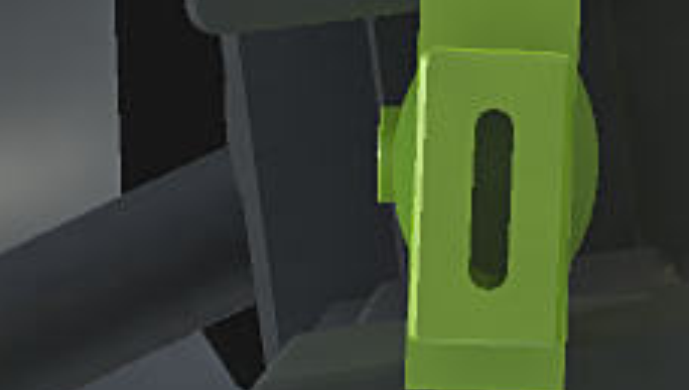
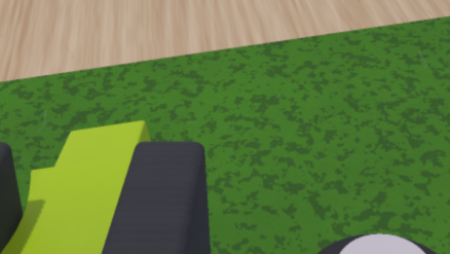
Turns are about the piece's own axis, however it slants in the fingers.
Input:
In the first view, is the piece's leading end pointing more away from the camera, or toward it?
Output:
Toward

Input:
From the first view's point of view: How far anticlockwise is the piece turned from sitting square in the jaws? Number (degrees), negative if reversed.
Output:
-10
